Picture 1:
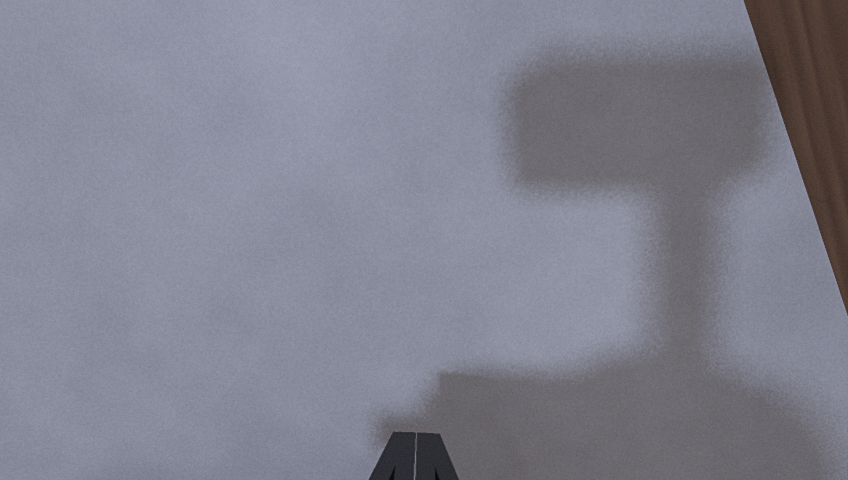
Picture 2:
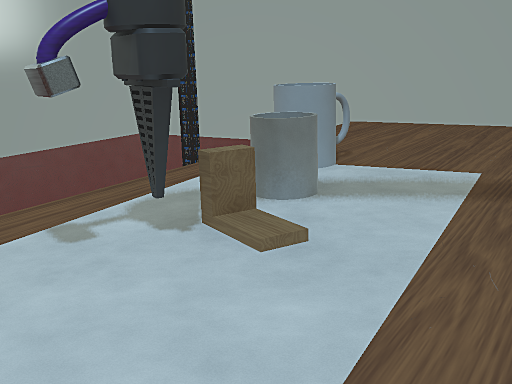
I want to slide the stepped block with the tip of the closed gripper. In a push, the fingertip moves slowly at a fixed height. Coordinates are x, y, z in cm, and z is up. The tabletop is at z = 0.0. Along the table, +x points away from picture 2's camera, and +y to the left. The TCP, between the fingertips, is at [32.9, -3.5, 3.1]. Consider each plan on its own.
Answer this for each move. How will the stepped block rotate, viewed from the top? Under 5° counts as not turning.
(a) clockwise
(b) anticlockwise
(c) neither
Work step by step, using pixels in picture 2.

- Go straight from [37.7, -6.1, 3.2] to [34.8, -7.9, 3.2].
Center of mass: [238, 200]
Path: [195, 181] to [212, 188]
Looking along the push, its line passes 1.5 cm right of the center of mass.
Pushing on the right turns it counterclockwise.
Answer: b

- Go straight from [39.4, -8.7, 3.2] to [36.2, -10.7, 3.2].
Center of mass: [238, 200]
Path: [225, 177] to [245, 184]
Looking along the push, its line passes 1.6 cm left of the center of mass.
Pushing on the left turns it clockwise.
Answer: a

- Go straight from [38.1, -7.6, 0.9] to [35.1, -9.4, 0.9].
Center of mass: [238, 200]
Path: [212, 205] to [231, 213]
Looking along the push, its line passes 0.1 cm right of the center of mass.
That leaves almost no lever to turn it.
Answer: c

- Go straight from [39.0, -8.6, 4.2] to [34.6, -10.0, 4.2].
Center of mass: [238, 200]
Path: [222, 168] to [236, 177]
Looking along the push, its line passes 0.1 cm left of the center of mass.
That leaves almost no lever to turn it.
Answer: c

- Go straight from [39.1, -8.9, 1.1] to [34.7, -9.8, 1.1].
Center of mass: [238, 200]
Path: [228, 200] to [236, 212]
Looking along the push, its line passes 0.2 cm right of the center of mass.
That leaves almost no lever to turn it.
Answer: c

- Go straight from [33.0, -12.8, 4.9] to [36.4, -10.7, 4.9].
Center of mass: [238, 200]
Path: [269, 171] to [245, 164]
Looking along the push, its line passes 1.7 cm right of the center of mass.
Pushing on the right turns it counterclockwise.
Answer: b
